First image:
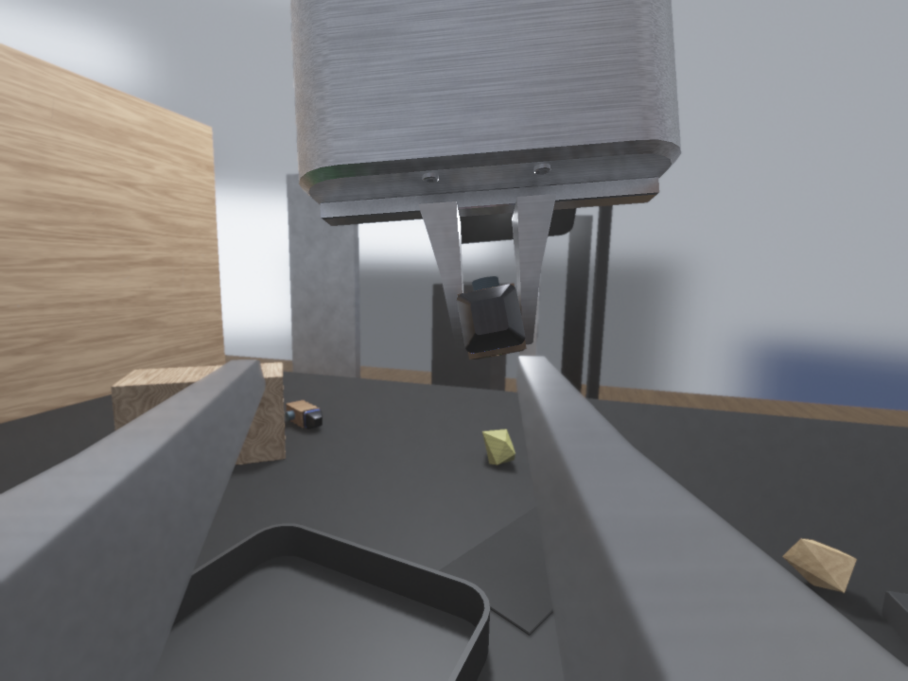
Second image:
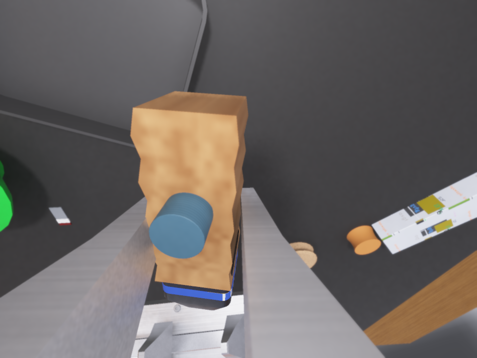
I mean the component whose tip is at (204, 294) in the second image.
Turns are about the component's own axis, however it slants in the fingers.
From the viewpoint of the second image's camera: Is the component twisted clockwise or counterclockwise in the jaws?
clockwise
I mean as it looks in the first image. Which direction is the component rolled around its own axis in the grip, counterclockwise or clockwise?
counterclockwise
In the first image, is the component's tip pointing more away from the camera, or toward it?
toward
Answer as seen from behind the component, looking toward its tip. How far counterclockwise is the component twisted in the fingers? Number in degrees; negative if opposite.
-7
